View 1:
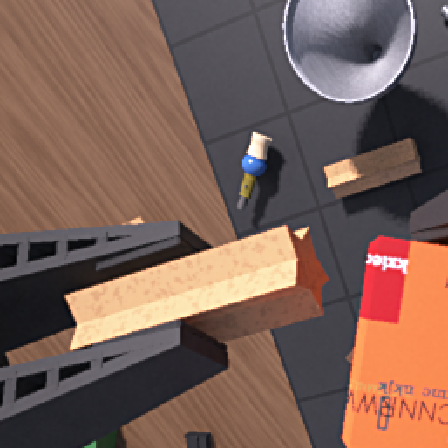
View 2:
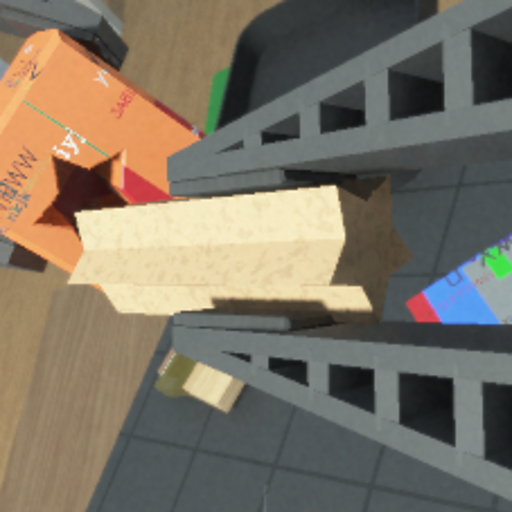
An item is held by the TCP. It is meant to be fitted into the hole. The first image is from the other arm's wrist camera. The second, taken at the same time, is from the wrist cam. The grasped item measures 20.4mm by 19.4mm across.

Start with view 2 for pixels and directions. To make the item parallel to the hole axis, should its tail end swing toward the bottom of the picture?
Yes

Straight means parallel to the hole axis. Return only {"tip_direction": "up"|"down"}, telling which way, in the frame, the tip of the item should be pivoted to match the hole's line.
{"tip_direction": "up"}

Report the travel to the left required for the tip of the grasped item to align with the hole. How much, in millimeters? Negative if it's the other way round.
0.6

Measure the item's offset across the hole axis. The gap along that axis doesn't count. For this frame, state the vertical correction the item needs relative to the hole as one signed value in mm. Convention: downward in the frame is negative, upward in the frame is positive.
+7.9 mm

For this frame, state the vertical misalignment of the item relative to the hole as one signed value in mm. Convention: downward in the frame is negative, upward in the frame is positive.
-7.9 mm

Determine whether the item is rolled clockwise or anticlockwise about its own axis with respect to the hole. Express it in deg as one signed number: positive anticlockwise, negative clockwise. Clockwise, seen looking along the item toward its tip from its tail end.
1.3

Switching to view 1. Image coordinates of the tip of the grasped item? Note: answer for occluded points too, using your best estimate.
[309, 266]

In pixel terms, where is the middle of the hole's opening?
[361, 305]

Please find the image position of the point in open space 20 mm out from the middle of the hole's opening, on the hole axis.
[265, 291]

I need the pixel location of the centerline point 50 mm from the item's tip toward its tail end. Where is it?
[115, 324]

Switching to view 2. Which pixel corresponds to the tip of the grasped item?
[110, 254]

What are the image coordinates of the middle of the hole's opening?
[91, 201]

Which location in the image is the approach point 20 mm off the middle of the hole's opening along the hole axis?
[116, 220]

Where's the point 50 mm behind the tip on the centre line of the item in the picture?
[339, 246]

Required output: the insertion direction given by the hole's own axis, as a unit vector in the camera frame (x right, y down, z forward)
[-0.32, -0.23, 0.92]

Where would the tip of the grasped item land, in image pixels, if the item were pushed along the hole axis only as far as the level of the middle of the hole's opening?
[95, 240]

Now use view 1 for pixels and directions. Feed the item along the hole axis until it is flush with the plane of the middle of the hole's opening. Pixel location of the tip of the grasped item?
[366, 274]

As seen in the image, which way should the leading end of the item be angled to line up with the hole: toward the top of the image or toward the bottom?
bottom

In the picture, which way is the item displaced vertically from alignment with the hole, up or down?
Up

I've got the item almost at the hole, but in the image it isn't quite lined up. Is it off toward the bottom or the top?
top
